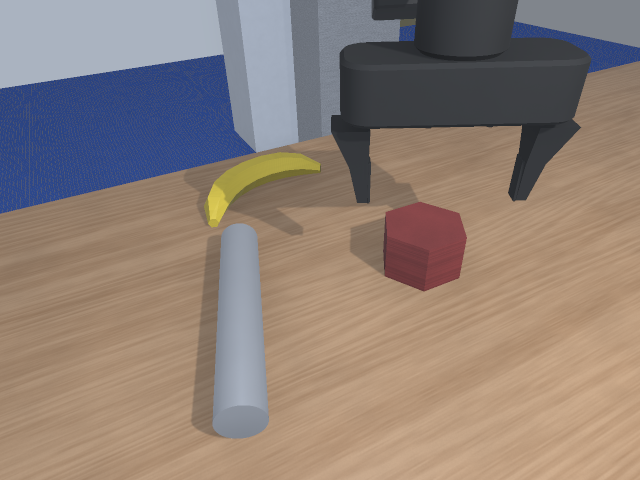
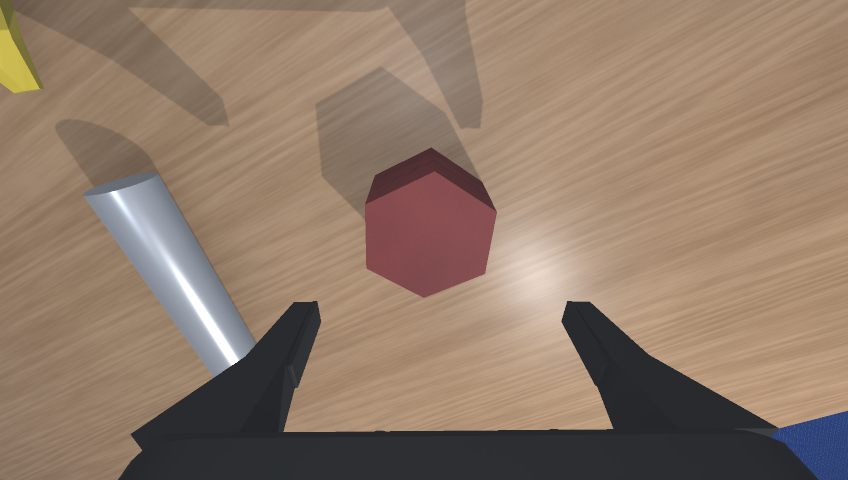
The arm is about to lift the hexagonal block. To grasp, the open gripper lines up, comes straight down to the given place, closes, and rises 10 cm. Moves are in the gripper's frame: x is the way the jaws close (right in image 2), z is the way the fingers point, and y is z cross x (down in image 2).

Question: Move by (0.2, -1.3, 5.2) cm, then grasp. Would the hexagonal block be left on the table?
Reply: No

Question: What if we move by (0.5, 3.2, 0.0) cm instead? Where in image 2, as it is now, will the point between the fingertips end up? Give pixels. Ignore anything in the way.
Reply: (452, 368)

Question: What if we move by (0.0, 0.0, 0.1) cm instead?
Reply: (441, 308)

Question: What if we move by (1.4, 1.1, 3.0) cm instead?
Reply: (465, 285)
